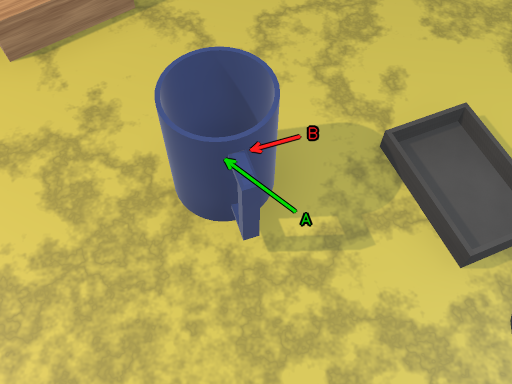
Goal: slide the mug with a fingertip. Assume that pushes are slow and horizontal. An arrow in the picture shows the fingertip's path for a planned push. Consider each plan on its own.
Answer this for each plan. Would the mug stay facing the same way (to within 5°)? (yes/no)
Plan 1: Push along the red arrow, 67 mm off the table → no
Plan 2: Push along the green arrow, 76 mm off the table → no
